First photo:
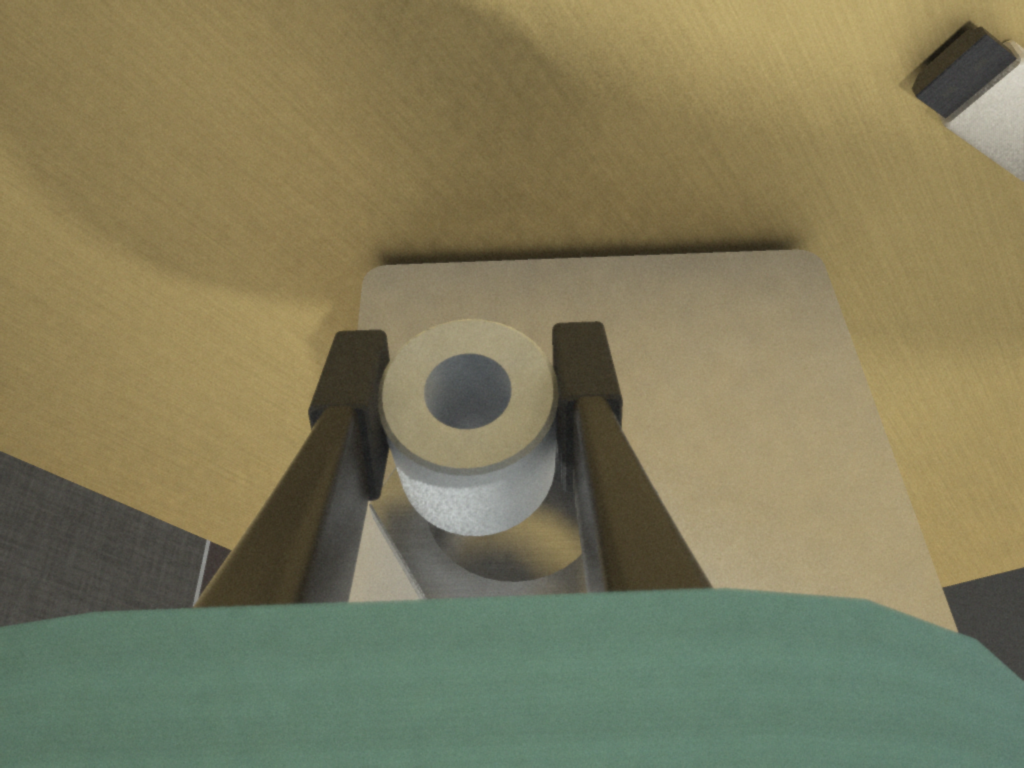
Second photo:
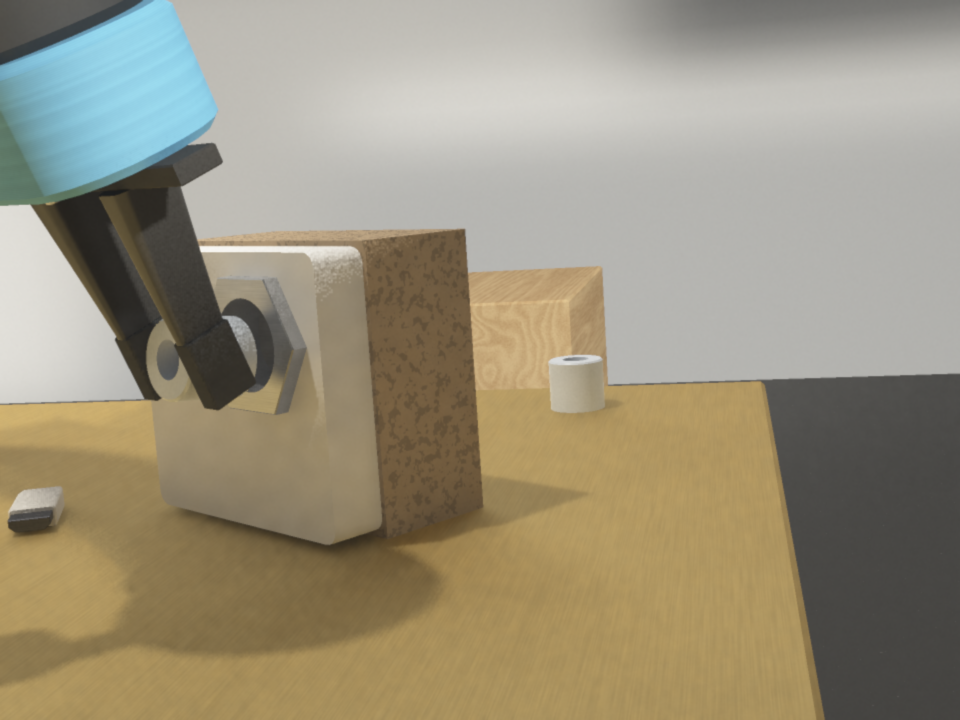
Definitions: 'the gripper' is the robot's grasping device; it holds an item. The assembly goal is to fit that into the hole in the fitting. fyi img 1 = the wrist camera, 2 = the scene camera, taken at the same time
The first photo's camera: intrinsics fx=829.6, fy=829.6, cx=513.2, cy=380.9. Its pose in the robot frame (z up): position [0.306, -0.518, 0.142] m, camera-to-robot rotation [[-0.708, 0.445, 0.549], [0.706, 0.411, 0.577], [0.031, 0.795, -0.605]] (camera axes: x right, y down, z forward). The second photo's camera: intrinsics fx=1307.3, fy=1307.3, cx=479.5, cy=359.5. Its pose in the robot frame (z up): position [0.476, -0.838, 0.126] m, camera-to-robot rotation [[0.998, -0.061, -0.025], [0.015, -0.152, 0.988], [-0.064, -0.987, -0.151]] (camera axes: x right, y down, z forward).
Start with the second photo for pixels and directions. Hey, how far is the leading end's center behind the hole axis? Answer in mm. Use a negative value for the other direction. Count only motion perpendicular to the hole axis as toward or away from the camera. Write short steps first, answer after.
The second photo: leading end at (232, 356), hole at (245, 345)
The first photo: leading end at (477, 462), hole at (513, 497)
Let g be the gap along the axis, d the offset away from the second photo's camera, and s the offset downward in the second photo
s ≈ 2.7 mm
In the second photo it looks 4.3 mm out along the axis: 0.83 g + 0.56 d = 4.3
In the first photo it looks -5.7 mm across the axis (right is positive): 0.99 d - 0.15 s = -5.7
Solving: g = 8.8 mm, d = -5.3 mm
Answer: -5.3
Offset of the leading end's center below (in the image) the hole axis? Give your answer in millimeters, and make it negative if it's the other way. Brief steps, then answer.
Leading end at (232, 356), hole at (245, 345)
Gap along the axis ≈ 8.9 mm
Pushed straight in, it lands at (256, 352)
Its miss has a component of 8.7 px toward the bottom of the picture
Scale that way ≈ 3.17 px/mm
Offset = 8.7 / 3.17 = 2.7 mm
Answer: 2.7
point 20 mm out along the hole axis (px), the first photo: (511, 432)
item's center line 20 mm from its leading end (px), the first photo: (469, 401)
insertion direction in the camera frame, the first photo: [0.02, 0.60, 0.80]
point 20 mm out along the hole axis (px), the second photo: (191, 355)
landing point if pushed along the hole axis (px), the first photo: (480, 489)
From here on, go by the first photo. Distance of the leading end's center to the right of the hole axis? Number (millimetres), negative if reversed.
-5.6
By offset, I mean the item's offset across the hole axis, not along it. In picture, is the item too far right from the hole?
No
